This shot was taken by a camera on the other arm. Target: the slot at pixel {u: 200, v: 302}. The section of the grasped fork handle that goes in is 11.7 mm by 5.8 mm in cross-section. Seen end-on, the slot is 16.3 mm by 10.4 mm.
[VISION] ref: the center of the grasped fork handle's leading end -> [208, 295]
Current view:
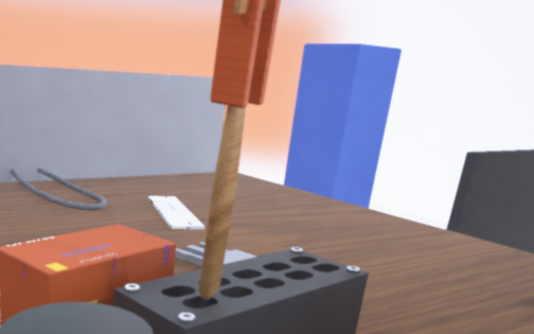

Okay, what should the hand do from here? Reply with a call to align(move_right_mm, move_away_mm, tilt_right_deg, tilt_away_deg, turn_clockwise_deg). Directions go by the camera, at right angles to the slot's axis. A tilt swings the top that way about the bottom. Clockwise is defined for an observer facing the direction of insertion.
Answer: align(-3.0, -6.2, -2, 12, 15)

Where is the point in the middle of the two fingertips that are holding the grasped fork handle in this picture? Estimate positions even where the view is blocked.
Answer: [236, 103]

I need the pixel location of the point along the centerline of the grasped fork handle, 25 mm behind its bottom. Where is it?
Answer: [216, 243]

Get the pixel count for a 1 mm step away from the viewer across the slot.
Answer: 0.9

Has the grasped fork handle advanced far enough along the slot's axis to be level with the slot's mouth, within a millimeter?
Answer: yes

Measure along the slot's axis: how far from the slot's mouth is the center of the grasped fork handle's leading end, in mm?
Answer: 1 mm

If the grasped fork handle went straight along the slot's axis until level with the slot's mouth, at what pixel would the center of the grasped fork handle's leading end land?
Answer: [208, 297]

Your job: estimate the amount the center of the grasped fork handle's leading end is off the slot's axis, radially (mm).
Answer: 7
